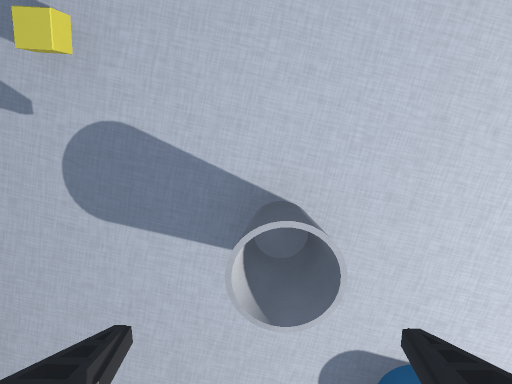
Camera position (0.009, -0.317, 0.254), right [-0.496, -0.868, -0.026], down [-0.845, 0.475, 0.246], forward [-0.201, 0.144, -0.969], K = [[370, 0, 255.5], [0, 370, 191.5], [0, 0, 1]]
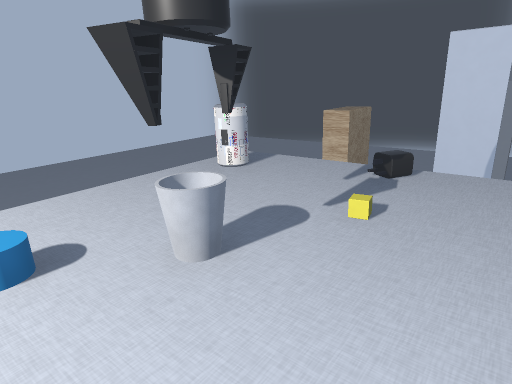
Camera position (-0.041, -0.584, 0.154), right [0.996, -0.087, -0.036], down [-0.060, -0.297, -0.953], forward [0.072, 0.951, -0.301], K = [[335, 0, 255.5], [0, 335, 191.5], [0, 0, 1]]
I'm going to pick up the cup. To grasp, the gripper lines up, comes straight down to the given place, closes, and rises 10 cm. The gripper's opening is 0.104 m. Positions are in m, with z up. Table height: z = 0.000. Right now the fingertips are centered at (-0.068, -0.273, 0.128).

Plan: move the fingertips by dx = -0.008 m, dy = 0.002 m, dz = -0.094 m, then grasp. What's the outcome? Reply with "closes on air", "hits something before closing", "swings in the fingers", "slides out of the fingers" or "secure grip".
secure grip
